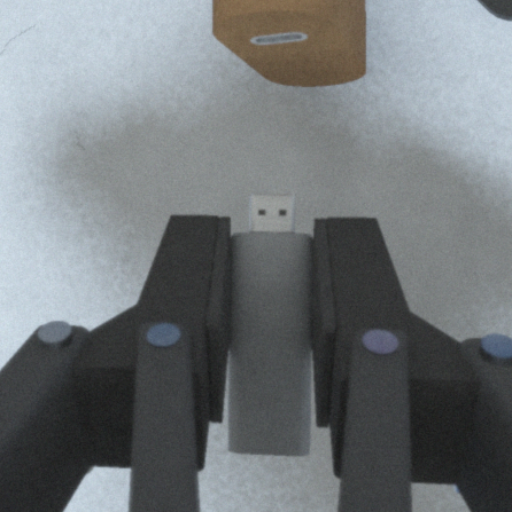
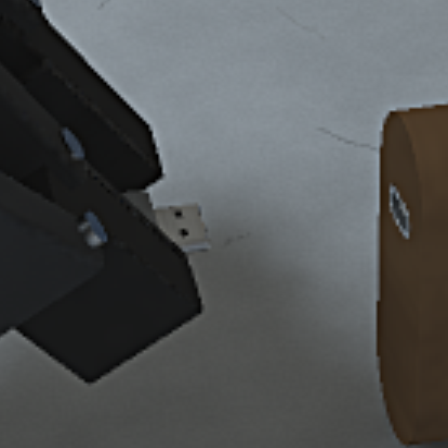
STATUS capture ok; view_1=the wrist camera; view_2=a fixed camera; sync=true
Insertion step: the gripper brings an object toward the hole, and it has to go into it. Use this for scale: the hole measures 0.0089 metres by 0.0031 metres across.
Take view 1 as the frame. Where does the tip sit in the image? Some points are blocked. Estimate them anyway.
[272, 194]
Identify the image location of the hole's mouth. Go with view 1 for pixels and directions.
[278, 38]
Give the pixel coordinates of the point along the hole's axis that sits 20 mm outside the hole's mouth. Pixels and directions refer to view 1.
[278, 145]
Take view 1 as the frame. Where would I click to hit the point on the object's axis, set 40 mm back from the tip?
[269, 419]
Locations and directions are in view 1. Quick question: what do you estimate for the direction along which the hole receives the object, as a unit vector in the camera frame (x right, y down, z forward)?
[0.01, -1.00, 0.08]
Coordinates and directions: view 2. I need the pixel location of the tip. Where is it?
[203, 226]
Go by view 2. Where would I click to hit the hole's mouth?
[399, 212]
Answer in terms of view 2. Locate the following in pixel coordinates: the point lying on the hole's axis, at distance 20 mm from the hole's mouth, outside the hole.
[266, 230]
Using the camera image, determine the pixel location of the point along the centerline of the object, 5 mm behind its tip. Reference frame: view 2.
[169, 231]
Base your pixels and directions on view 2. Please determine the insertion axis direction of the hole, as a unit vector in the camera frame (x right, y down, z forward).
[0.97, -0.17, 0.16]
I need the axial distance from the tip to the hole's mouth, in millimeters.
29 mm
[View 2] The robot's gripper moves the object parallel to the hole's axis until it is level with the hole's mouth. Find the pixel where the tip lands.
[399, 200]
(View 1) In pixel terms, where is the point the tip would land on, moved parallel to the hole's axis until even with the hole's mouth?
[273, 36]
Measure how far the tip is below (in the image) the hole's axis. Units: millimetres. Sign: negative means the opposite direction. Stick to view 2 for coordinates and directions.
-2
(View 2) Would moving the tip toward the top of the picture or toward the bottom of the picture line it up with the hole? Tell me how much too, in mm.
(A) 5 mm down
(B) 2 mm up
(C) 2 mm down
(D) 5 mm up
C
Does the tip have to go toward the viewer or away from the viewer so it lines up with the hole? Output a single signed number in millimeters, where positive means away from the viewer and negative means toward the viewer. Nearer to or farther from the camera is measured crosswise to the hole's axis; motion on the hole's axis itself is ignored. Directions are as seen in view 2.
0
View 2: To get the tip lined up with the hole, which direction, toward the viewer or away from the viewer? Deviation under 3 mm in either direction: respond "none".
none
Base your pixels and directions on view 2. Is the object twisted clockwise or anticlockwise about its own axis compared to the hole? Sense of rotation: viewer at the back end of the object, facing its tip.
clockwise
